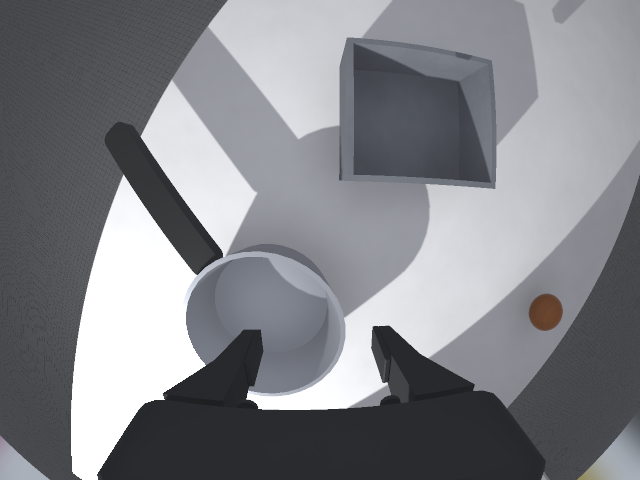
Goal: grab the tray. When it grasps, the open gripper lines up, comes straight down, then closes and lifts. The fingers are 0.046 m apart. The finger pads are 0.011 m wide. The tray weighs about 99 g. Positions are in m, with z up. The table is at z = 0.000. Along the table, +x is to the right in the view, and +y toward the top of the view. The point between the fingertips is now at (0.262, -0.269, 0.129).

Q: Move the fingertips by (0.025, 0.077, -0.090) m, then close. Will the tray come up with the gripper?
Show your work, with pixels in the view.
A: Open fingertips: (317, 161) and (386, 161)
Their height above the table: 0.039 m
Way in: clear.
The fingers overlap it by 0.015 m from their tips.
Width at the pads: 0.003 m
Once gripped, the pads press on it head-on.
Weight: about 99 g
Center of mass: (412, 120), 0.062 m horizontally from the middle of where it's gripped
The pads can hold that.
Answer: Yes

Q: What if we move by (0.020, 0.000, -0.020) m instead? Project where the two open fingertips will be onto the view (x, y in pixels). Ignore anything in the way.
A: (309, 318) and (403, 314)

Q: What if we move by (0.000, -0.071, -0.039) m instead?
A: (280, 400) and (352, 398)

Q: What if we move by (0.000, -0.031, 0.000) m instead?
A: (268, 394) and (366, 391)

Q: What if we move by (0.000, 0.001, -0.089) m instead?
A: (282, 271) and (348, 270)
